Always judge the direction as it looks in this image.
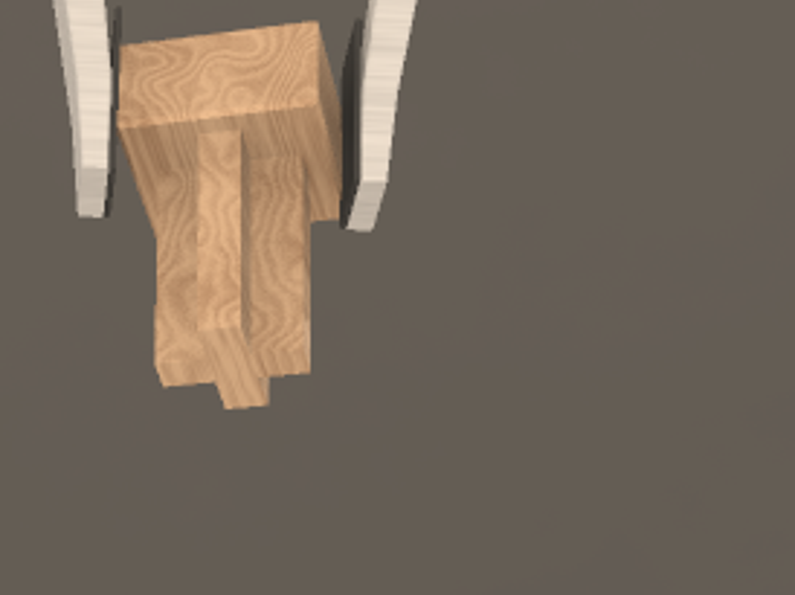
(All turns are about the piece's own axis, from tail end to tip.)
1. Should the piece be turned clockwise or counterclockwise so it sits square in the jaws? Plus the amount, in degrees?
16° clockwise
